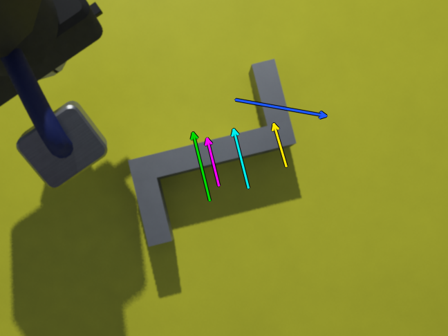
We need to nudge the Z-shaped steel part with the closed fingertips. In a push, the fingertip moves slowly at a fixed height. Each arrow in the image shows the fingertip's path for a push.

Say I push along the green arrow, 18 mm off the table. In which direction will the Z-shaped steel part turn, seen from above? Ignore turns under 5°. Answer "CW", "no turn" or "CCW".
CW
